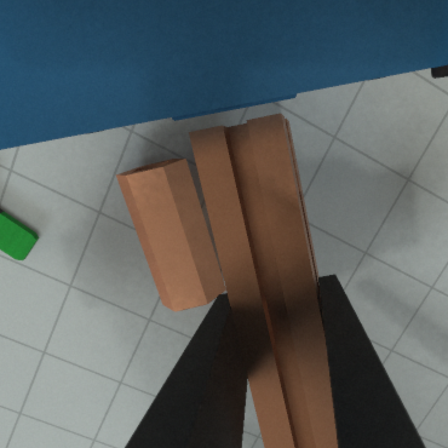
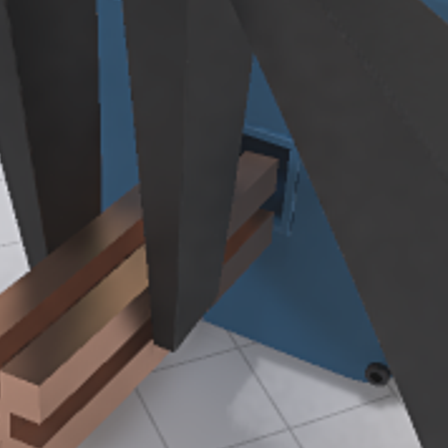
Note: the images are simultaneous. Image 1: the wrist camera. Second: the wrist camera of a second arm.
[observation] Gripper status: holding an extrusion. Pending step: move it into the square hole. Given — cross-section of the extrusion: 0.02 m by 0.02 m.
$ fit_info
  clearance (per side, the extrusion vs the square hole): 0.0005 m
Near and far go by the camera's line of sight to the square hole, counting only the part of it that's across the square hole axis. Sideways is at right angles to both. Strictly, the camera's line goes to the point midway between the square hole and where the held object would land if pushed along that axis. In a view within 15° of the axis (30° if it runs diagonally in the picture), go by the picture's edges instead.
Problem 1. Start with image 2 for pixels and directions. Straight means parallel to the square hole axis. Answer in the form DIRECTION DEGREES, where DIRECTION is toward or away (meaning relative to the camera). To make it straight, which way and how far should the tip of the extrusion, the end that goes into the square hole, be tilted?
toward 8
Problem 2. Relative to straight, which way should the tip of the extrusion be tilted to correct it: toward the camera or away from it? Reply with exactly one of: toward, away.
toward
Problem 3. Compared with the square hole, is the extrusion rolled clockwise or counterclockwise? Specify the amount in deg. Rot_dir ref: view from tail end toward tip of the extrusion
Counterclockwise, 5°
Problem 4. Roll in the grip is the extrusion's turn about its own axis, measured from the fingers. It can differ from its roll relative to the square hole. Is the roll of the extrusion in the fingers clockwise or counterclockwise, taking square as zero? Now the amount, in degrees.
Counterclockwise, 3°
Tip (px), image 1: (242, 126)
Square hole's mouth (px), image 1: (237, 107)
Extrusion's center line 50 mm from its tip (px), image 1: (287, 334)
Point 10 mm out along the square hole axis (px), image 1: (248, 153)
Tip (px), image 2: (232, 190)
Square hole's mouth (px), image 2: (241, 173)
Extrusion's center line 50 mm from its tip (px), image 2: (116, 299)
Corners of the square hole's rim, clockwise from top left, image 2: (201, 119), (290, 148), (280, 226), (196, 196)
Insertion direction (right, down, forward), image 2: [0.59, -0.42, 0.69]
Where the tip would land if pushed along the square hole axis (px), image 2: (240, 180)
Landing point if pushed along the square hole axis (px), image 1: (238, 106)
